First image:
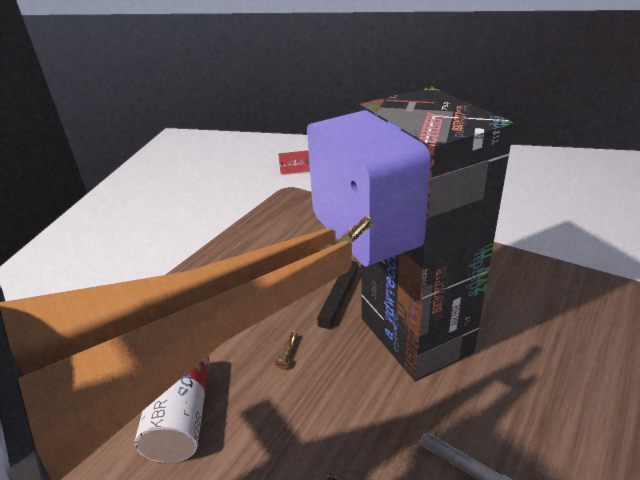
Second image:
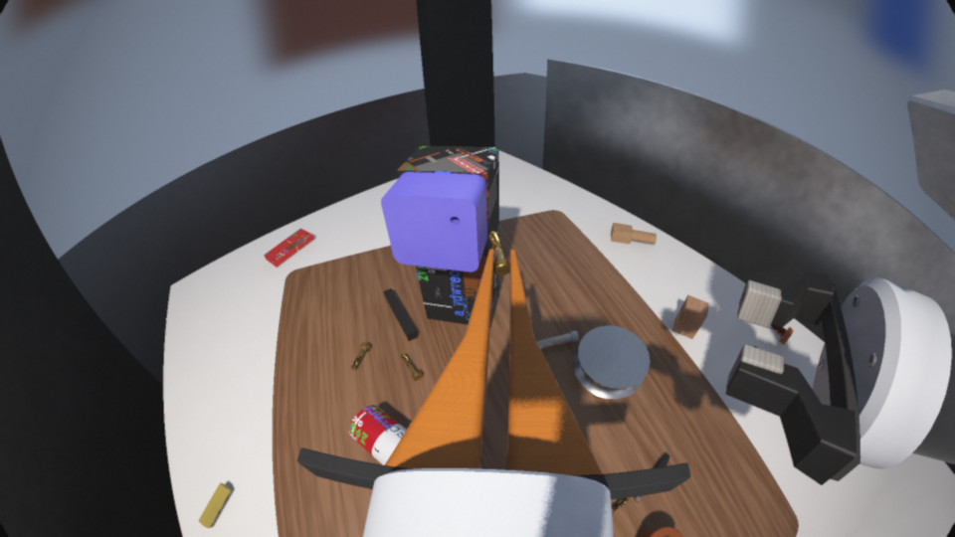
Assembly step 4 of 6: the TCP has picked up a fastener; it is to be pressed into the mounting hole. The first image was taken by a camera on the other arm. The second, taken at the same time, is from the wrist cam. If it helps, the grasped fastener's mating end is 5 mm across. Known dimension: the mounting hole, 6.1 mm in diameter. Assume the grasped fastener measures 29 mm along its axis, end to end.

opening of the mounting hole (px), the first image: (354, 186)
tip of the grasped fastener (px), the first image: (368, 220)
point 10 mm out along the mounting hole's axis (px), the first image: (335, 192)
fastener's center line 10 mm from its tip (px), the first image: (353, 233)
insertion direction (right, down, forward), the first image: [0.89, -0.30, 0.34]
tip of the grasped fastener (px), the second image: (493, 234)
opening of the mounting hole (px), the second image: (454, 220)
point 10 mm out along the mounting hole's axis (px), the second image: (450, 229)
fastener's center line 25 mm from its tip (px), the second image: (501, 265)
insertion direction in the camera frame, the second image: [0.21, -0.66, 0.73]
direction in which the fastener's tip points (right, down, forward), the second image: [-0.14, -0.75, 0.65]
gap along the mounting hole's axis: 8 mm
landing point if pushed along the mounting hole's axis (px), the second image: (495, 227)
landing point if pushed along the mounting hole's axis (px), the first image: (383, 215)
